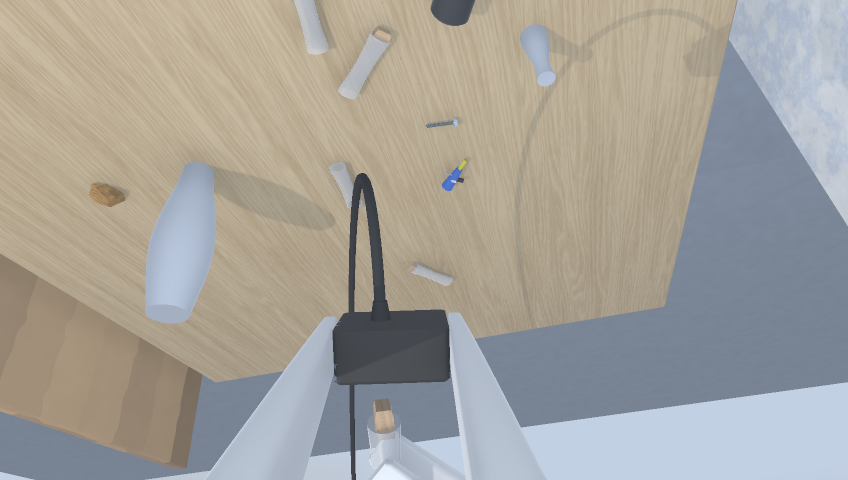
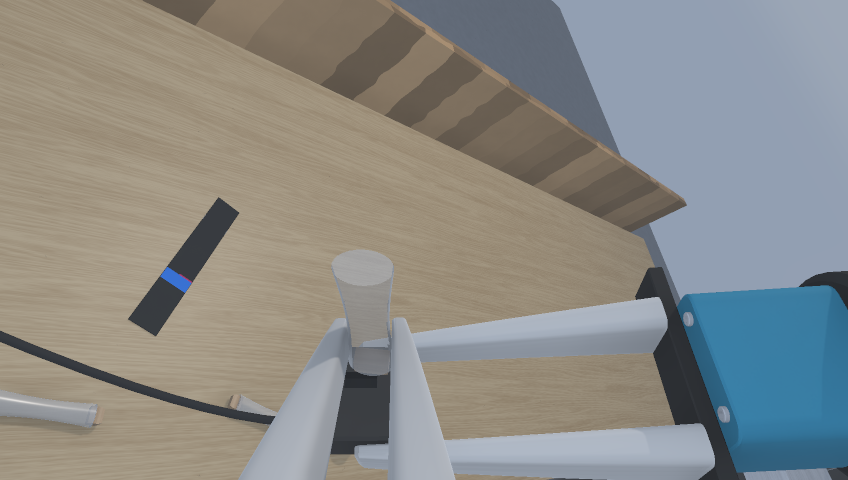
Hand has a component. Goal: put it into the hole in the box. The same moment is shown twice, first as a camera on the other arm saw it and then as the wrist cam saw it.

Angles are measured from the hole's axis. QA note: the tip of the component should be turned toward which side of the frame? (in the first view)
Right

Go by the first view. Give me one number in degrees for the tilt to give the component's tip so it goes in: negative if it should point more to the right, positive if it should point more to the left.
-2°

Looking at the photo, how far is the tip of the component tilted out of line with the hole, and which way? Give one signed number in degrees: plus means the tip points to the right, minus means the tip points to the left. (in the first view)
-2°

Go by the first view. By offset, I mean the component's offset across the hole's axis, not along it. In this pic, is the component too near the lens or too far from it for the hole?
Too near

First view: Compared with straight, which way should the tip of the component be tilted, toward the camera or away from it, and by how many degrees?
Away from the camera, 3°

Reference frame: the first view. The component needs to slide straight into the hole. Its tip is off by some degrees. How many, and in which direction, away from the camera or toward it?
3 degrees, toward the camera.
